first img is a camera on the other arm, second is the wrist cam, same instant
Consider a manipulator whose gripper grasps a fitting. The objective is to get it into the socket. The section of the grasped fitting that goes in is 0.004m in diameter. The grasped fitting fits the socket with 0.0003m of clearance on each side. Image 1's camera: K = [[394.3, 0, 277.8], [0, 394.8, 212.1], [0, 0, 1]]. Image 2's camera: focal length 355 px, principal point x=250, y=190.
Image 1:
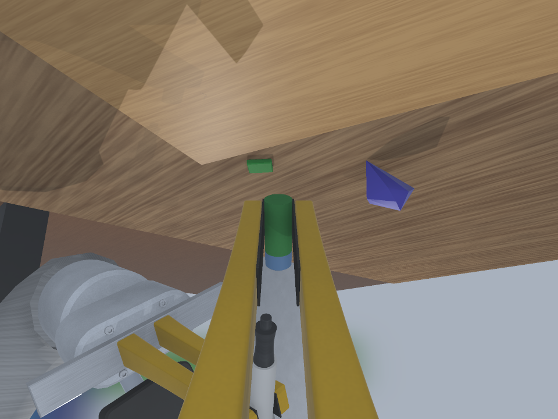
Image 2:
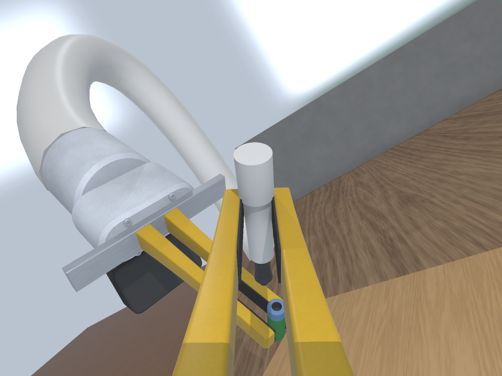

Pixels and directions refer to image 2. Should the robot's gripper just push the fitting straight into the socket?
No. Tilt the fitting's back end 2° right and 3° to the far side, pivoting on its tip. Move the fitting 5.8 mm right and 0.6 mm to the far side. Then slide it straight in.
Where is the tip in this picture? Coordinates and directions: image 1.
x=266, y=317
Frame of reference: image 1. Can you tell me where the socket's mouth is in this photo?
x=278, y=264
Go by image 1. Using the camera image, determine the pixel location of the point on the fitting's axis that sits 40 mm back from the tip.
x=261, y=397
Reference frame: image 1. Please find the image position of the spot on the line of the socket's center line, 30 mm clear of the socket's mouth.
x=278, y=332
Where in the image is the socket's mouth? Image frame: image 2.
x=276, y=306
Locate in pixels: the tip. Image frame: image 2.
x=264, y=282
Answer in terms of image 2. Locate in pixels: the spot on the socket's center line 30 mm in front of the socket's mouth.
x=277, y=265
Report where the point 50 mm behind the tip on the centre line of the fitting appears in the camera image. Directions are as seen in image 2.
x=256, y=199
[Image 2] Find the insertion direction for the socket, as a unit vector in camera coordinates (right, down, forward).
[0.03, 0.78, 0.63]
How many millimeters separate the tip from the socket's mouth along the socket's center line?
19.4 mm
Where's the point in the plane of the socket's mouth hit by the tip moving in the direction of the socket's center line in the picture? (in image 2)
x=264, y=307
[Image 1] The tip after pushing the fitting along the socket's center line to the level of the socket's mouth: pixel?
x=265, y=270
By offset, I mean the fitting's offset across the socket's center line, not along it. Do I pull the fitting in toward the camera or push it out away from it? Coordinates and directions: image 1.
Push it out away from the camera, 3.8 mm.
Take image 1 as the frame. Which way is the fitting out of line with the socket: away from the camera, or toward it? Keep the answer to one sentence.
It is out of line toward the camera.
